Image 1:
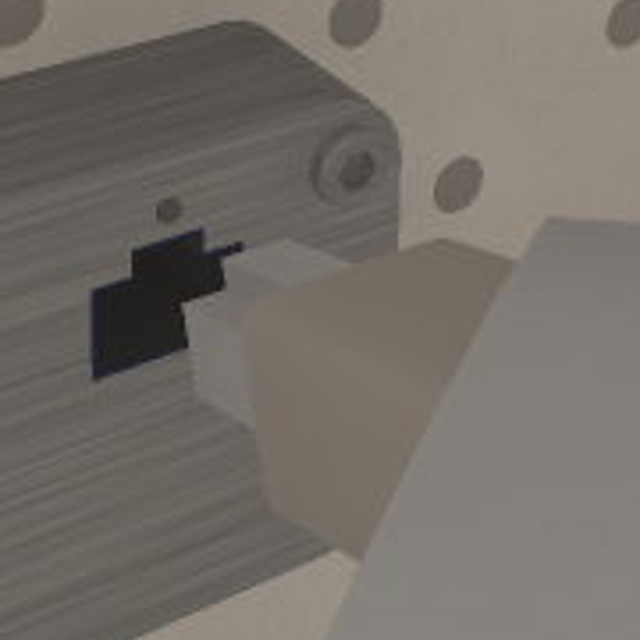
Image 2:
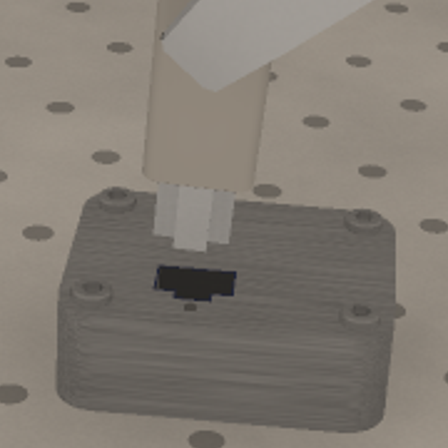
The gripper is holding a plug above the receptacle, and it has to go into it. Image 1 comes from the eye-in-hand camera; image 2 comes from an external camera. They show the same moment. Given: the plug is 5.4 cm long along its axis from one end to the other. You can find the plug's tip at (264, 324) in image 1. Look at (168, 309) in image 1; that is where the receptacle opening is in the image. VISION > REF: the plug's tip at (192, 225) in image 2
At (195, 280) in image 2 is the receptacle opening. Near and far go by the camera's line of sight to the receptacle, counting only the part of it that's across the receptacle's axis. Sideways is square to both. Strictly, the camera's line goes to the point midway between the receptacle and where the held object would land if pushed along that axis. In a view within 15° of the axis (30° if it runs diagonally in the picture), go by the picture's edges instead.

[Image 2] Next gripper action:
Tilt the plug's rear end 2° left and 17° away from the camera, pivoting on its leading end. Move the plug 1 mm right and 5 mm away from the camera. Then slide it straight in.
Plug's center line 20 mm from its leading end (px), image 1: (402, 388)
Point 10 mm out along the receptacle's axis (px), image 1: (234, 373)
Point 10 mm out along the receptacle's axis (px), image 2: (198, 226)
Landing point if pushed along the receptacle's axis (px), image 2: (188, 298)
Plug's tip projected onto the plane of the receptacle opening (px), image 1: (174, 242)

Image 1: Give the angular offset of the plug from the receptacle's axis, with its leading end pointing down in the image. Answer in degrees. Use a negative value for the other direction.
+8
